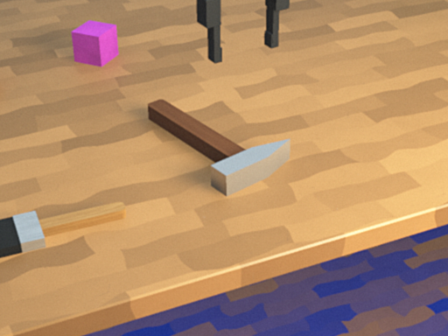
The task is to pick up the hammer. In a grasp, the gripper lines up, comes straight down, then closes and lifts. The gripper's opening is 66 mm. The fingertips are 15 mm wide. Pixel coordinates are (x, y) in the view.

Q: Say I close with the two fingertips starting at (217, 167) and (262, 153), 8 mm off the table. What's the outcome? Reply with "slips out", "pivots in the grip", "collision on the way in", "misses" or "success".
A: success
